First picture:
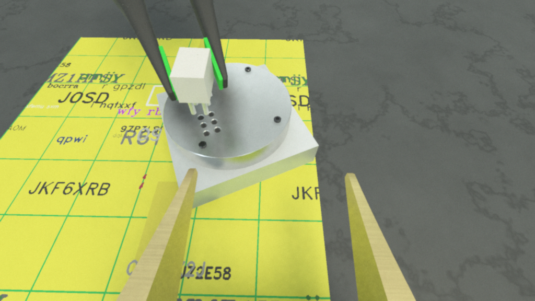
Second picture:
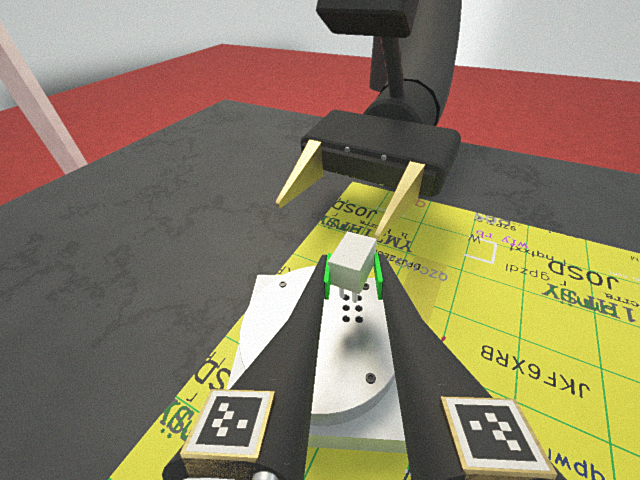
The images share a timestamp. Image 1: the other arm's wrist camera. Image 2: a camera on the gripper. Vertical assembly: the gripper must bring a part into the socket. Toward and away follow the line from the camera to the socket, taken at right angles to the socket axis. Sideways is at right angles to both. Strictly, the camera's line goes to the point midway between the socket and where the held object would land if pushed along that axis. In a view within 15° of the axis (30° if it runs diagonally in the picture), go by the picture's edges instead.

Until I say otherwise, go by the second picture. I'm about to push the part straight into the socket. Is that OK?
No. Tilt the part's back end 3.0° right, pivoting on its tip. Turn it 23.0° counterclockwise, as seen from its back end. Then push it straight in.
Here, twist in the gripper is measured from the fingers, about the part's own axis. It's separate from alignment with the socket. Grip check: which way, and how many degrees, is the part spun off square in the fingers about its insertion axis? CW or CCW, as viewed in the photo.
CW 23.0°
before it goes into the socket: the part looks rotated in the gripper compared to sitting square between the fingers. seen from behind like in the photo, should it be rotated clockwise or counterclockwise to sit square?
counterclockwise
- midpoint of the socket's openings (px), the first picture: (208, 123)
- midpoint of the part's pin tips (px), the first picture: (202, 103)
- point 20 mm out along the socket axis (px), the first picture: (202, 103)
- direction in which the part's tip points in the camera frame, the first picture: [-0.05, 0.54, 0.84]
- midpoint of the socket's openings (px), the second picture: (352, 307)
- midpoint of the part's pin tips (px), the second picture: (353, 288)
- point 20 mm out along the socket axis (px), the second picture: (353, 288)
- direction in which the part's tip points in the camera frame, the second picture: [0.08, 0.74, 0.67]
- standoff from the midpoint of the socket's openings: 20.0 mm
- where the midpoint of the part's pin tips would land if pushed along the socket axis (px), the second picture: (352, 308)
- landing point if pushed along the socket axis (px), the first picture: (208, 123)
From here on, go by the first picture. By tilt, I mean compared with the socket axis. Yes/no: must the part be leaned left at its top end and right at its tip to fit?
yes
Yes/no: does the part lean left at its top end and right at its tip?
no
